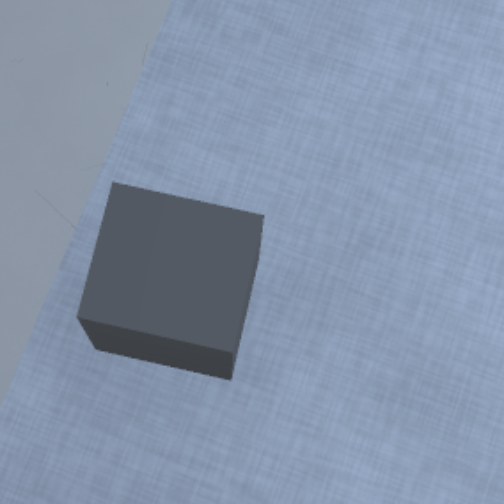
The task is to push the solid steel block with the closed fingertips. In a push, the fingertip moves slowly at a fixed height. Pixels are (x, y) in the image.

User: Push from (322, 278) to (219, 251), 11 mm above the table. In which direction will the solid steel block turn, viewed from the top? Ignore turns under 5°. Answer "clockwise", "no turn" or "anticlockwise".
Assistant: anticlockwise
